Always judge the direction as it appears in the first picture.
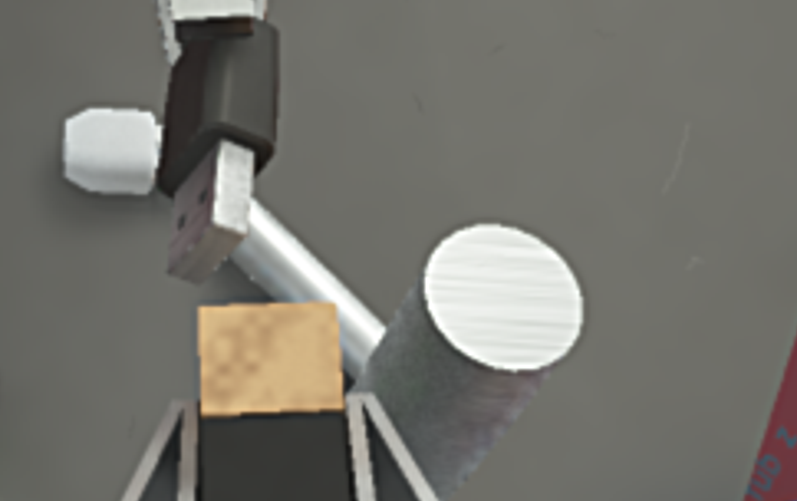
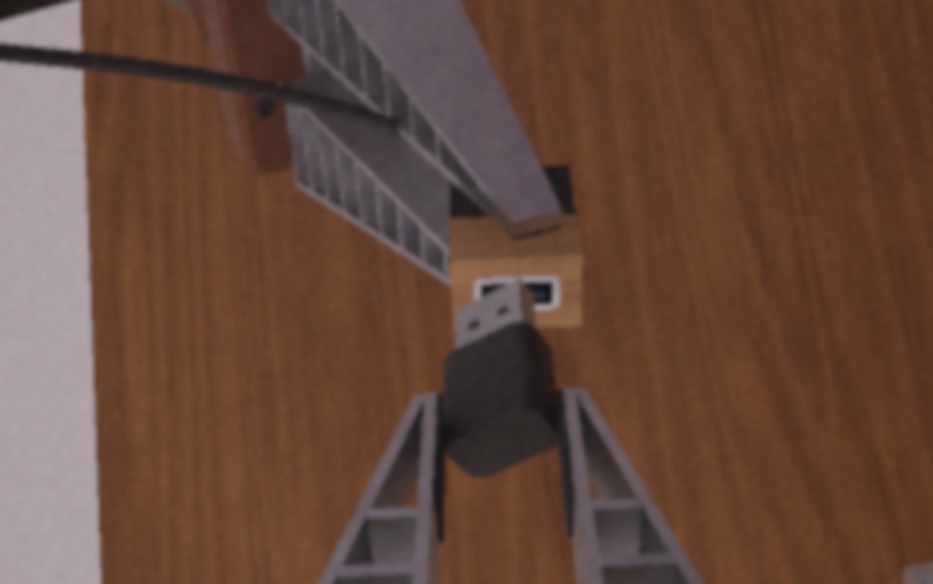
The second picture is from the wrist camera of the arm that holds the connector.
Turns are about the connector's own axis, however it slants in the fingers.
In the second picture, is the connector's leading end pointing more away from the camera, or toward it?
Away

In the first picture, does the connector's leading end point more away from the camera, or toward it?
Toward

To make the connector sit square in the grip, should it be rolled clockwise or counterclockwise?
Counterclockwise
